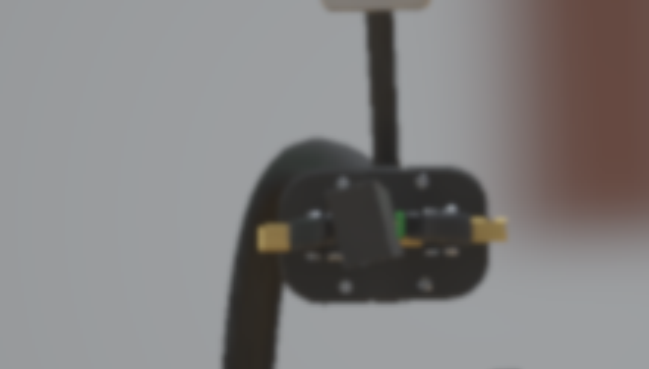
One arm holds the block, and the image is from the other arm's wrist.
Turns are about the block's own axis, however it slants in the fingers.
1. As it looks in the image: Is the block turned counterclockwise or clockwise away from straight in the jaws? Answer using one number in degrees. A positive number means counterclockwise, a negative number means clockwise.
12.5
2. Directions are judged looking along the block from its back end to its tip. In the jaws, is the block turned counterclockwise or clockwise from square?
clockwise
